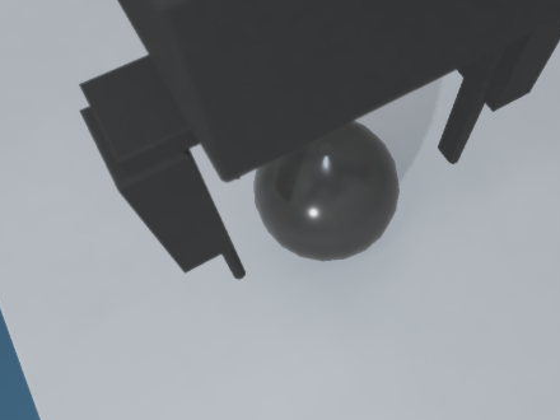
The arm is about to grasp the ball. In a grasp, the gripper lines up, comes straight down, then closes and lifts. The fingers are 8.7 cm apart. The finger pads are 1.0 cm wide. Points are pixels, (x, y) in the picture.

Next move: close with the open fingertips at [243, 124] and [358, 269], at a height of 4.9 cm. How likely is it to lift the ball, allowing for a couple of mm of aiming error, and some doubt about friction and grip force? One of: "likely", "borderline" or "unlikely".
borderline
